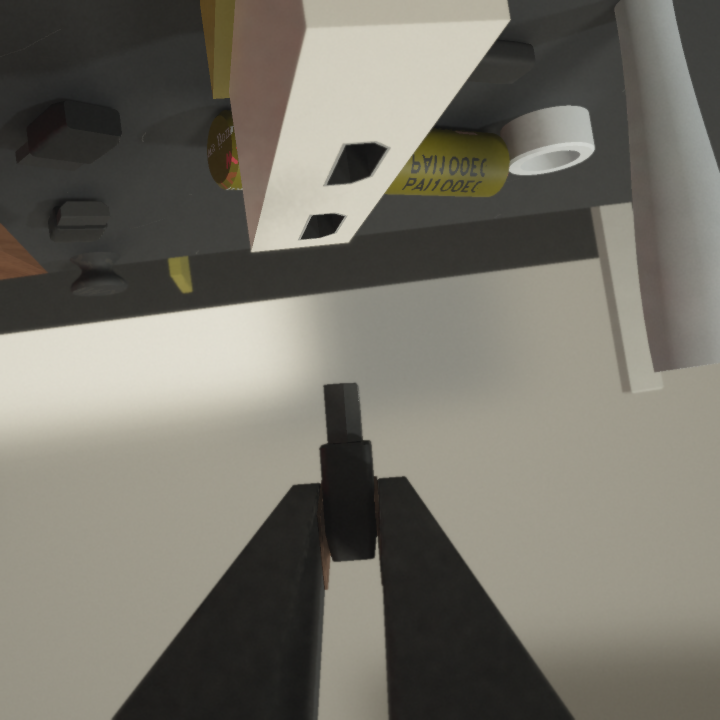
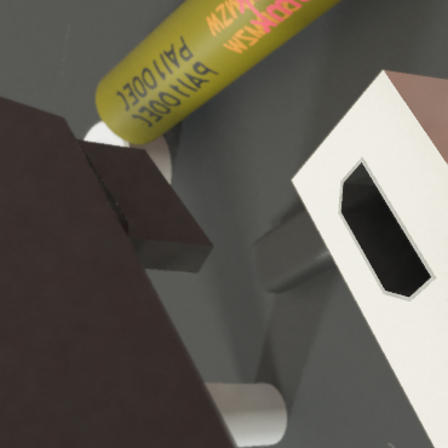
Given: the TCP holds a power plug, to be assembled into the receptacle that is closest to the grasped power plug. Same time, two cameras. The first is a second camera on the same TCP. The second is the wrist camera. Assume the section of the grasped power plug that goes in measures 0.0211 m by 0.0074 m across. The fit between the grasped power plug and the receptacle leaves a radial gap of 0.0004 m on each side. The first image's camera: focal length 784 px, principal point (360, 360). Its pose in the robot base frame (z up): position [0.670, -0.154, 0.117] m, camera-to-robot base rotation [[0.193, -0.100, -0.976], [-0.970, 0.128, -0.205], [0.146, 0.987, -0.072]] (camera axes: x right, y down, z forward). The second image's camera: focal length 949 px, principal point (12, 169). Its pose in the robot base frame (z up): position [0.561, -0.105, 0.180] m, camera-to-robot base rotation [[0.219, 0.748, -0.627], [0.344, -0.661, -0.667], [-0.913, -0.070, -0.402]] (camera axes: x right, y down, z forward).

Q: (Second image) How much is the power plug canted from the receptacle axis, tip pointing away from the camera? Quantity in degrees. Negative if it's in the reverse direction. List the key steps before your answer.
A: If it were straight, the power plug would be seen about 57° from end-on
It's seen about 54° from end-on
Its back end leans 57 - 54 = 3° toward the camera, so its tip points away from the camera
Answer: 3
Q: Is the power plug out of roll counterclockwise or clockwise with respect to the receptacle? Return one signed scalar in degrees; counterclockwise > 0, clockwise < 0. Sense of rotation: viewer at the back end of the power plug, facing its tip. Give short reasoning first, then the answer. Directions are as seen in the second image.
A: Across its tip, its midline runs from (155, 238) to (178, 195)
Matched to the receptacle, that would run from (153, 233) to (181, 199)
So it's rolled about 13° counterclockwise
Answer: 13
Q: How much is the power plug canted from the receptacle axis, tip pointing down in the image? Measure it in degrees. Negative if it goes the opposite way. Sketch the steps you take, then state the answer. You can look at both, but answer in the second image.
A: Tip at (166, 216)
10 mm back along its center line: (103, 209)
If it were straight, that would be at (101, 213)
The difference has a component of 3.6 px up in the image
At about 7.72 px/mm, that's 3.6 / 7.72 = 0.5 mm
Its back end leans asin(0.5 / 10) = 3° that way, so its tip points down in the image
Answer: 3
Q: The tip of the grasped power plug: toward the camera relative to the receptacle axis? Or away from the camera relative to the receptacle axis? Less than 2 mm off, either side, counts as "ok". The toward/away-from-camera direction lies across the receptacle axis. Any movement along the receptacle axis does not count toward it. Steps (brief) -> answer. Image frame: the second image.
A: The second image: tip at (166, 216), receptacle at (378, 233)
The first image: tip at (342, 385), receptacle at (322, 226)
Let g be the gap along the axis, d the offset away from the second image's camera, and s the offset downward in the second image
s ≈ -0.7 mm
In the second image it looks 26.5 mm out along the axis: 0.71 g + 0.71 d = 26.5
In the first image it looks 36.9 mm out along the axis: 0.97 g + 0.19 d - 0.15 s = 36.9
Solving: g = 38.1 mm, d = -0.8 mm
Answer: ok
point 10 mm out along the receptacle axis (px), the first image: (328, 267)
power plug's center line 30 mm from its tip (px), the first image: (352, 515)
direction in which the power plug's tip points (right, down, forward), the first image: [-0.08, -0.99, 0.08]
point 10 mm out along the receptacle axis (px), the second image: (326, 230)
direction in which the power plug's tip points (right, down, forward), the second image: [0.89, 0.12, 0.45]
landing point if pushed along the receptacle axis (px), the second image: (381, 229)
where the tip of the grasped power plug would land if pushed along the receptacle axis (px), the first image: (319, 226)
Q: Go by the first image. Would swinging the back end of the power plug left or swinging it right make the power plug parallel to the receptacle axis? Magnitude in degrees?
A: right, 4 deg
